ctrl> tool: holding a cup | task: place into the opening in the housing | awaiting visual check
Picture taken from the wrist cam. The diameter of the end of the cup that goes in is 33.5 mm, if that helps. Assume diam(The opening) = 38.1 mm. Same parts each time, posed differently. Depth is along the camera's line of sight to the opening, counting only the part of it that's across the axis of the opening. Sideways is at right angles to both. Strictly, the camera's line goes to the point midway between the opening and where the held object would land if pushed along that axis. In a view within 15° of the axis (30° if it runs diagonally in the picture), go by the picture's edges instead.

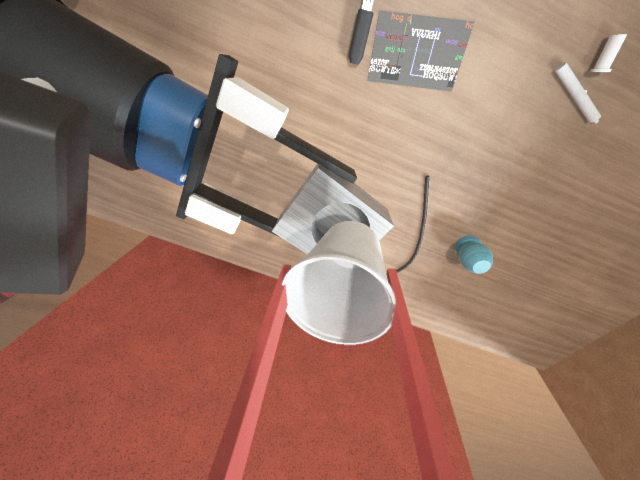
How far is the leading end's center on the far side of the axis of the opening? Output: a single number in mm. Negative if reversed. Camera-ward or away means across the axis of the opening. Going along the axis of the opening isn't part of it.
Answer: 2.5

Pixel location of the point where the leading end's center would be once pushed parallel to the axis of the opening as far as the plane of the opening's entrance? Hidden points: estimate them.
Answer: [350, 233]

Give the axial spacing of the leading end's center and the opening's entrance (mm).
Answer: 15.6

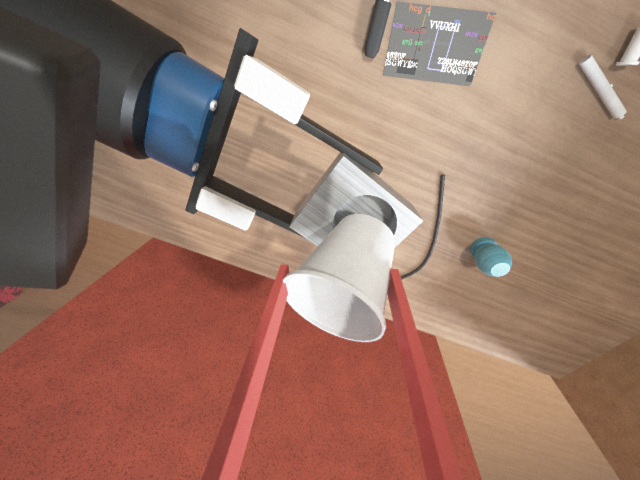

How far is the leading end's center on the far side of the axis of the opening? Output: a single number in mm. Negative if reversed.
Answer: 2.8

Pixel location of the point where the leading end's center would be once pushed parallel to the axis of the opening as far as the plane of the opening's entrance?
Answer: [364, 229]

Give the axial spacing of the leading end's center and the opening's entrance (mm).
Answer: 9.2

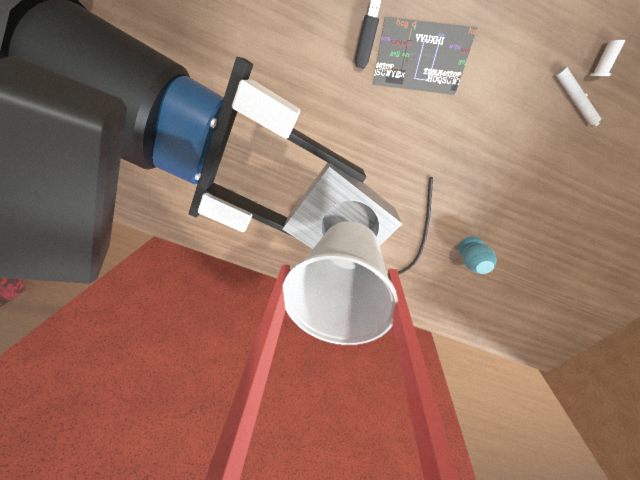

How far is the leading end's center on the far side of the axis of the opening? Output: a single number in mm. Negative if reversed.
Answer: 2.5

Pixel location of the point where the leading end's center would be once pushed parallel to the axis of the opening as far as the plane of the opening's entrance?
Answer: [349, 231]

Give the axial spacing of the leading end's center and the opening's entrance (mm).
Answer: 19.9

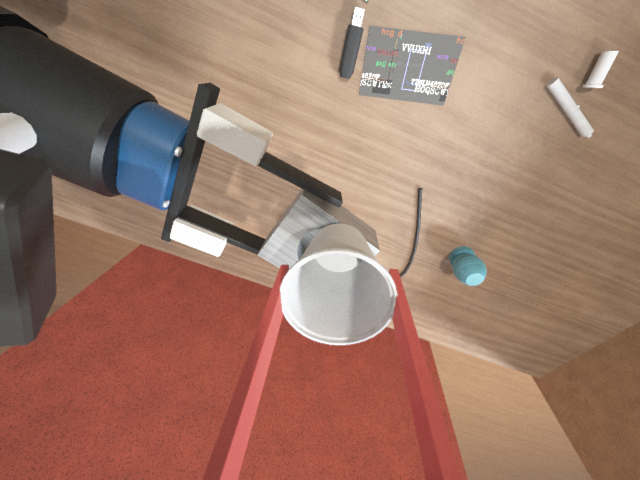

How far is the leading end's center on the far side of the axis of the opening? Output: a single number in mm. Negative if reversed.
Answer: -8.1

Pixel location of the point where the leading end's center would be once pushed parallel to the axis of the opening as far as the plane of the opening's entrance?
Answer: [339, 244]

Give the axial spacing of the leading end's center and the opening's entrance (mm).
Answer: 5.4

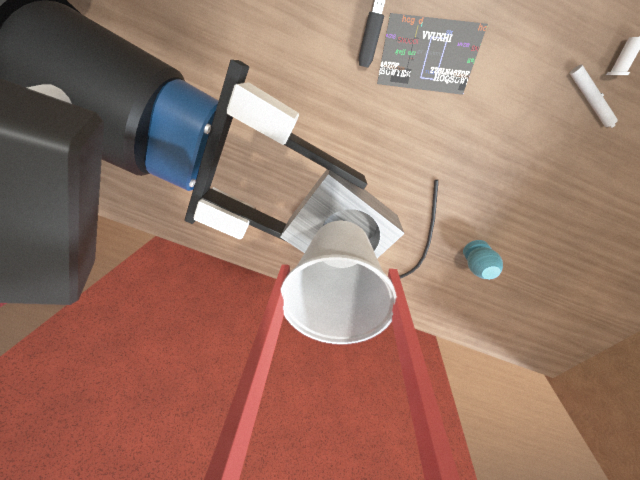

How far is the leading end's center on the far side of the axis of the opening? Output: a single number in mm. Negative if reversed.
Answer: -0.1

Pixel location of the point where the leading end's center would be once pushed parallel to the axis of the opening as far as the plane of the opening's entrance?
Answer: [341, 236]

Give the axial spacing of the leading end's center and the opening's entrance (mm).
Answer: 11.4

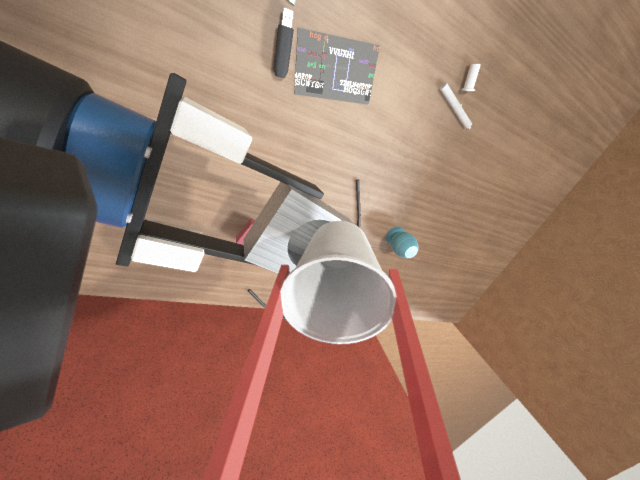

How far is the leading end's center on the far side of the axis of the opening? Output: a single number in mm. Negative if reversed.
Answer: -2.0

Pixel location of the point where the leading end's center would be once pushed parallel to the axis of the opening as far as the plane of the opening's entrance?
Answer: [331, 233]

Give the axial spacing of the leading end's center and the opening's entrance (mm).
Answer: 15.4

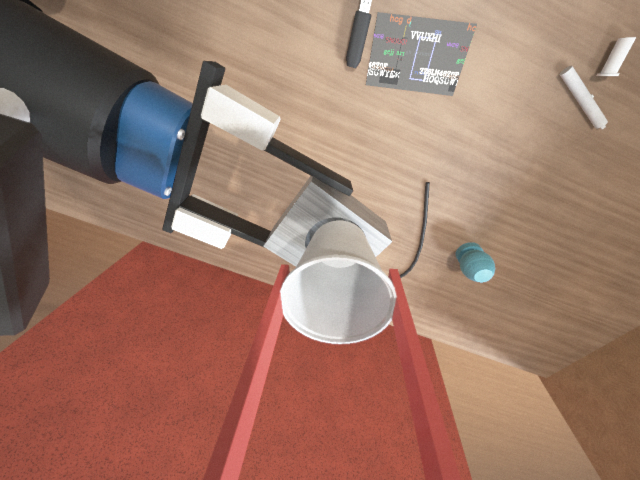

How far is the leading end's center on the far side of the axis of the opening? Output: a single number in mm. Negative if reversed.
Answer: -1.5

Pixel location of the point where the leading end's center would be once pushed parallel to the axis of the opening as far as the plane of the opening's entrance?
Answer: [339, 243]

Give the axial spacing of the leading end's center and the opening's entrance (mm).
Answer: 2.2

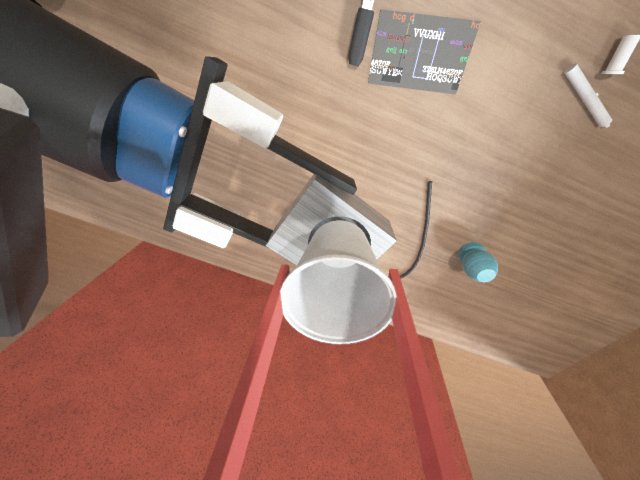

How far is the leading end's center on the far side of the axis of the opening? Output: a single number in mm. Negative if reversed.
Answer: 0.0

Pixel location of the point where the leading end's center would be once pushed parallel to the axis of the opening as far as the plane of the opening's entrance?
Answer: [339, 245]

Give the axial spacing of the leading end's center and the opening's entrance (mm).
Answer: 0.7
